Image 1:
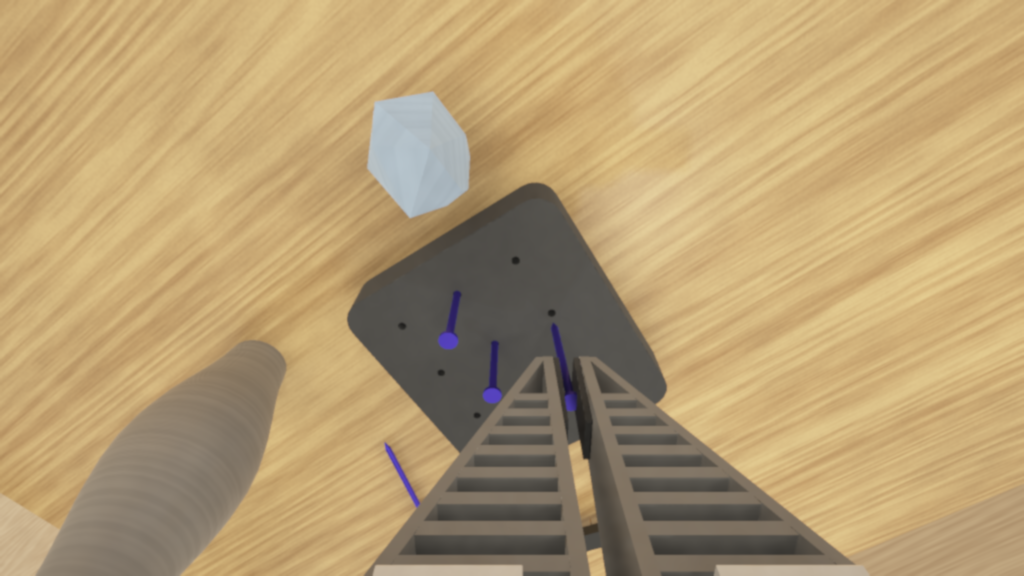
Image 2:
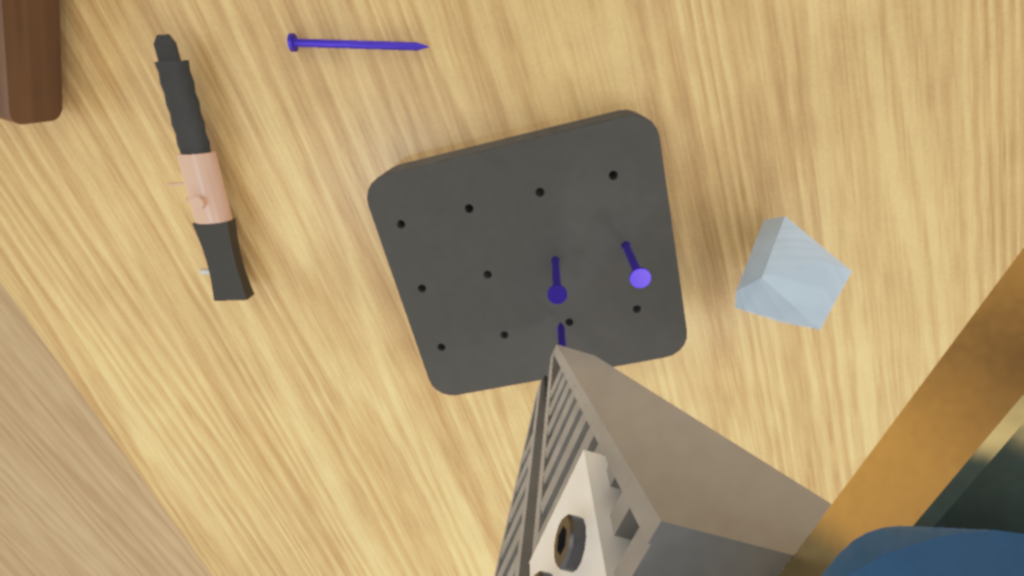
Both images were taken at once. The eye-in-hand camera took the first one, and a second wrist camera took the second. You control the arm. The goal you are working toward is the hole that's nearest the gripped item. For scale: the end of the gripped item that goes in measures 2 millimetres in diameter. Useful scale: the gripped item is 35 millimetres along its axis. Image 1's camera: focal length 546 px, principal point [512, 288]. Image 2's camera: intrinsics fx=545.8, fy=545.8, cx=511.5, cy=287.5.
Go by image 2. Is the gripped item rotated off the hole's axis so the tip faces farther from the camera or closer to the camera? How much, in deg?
closer, 3°

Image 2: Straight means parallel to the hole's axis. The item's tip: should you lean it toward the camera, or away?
away

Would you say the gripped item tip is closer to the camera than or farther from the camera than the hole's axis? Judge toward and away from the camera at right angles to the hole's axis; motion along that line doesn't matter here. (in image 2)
closer

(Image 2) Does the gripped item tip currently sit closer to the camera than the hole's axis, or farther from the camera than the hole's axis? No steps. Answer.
closer

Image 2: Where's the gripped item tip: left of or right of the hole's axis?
left

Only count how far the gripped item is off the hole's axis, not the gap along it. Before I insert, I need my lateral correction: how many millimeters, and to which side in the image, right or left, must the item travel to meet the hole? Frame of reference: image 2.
2 mm, right
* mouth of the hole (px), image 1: [551, 313]
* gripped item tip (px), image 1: [553, 322]
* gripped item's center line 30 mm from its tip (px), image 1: [568, 387]
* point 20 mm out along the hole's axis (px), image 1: [557, 353]
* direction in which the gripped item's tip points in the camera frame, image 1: [-0.04, -0.43, 0.90]
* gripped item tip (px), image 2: [560, 322]
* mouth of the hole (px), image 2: [569, 322]
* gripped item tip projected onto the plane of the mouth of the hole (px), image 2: [560, 320]
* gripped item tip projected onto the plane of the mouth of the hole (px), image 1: [552, 321]
